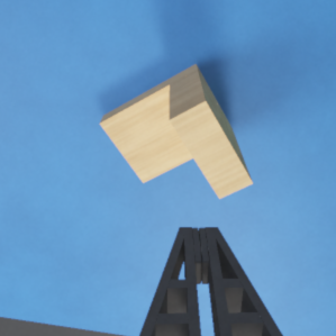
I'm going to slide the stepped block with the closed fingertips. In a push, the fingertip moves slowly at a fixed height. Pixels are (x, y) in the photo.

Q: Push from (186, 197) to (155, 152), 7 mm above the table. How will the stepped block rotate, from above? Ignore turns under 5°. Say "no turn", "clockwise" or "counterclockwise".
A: clockwise
